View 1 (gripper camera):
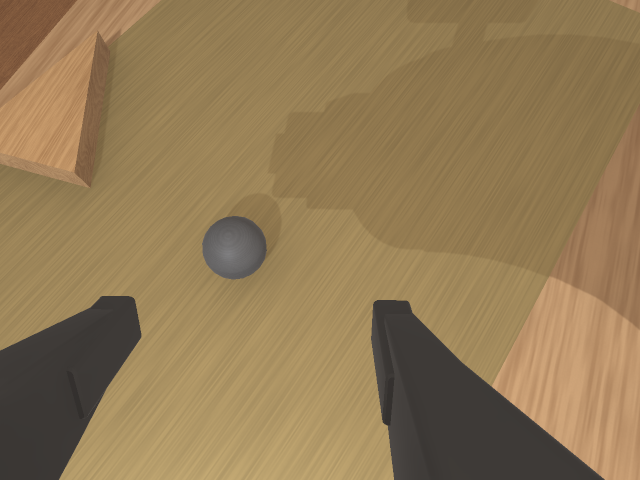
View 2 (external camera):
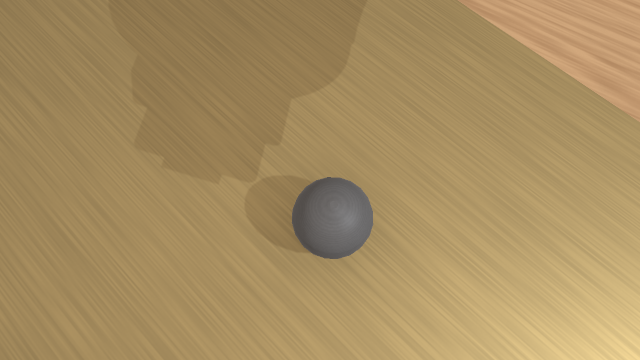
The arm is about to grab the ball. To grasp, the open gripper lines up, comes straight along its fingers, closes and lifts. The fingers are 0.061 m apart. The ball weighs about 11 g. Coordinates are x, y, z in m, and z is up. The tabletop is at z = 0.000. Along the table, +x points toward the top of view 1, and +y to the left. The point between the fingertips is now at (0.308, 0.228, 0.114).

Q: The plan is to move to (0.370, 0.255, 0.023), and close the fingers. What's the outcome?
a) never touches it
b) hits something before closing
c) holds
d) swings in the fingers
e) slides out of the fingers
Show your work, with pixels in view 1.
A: Open fingertips: (177, 235) and (297, 237)
Their height above the table: 0.023 m
Way in: clear.
The fingers overlap it by 0.014 m from their tips.
Width at the pads: 0.031 m
Once gripped, the pads press on it about 15° from head-on.
Weight: about 11 g
Center of mass: (234, 247)
The pads can hold that.
Answer: c
